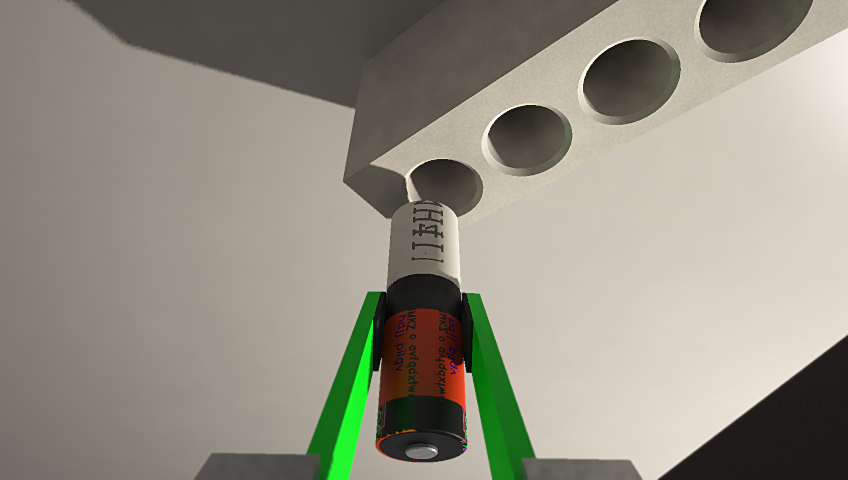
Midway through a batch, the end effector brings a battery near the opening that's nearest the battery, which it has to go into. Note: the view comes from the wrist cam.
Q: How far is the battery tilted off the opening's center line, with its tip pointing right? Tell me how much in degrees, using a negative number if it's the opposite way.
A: -0.1
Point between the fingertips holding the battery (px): (423, 314)
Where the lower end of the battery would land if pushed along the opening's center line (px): (424, 206)
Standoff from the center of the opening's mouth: 7.8 mm
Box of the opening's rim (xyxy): [406, 162, 477, 215]
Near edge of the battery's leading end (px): (424, 199)
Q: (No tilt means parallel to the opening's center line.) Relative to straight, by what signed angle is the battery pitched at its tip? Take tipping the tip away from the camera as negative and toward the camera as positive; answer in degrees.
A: +1.7°
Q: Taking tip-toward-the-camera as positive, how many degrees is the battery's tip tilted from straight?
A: 1.7 degrees
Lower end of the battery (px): (424, 223)
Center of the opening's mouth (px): (442, 190)
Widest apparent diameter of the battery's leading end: 66 px
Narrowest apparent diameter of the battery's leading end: 45 px
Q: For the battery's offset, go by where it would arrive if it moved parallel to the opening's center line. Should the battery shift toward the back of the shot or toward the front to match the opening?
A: Toward the front
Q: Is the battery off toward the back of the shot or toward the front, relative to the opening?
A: Toward the back
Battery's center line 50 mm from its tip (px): (422, 368)
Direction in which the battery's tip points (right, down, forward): [0.01, -0.75, 0.66]
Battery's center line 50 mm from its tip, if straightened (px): (422, 365)
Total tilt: 1.7°
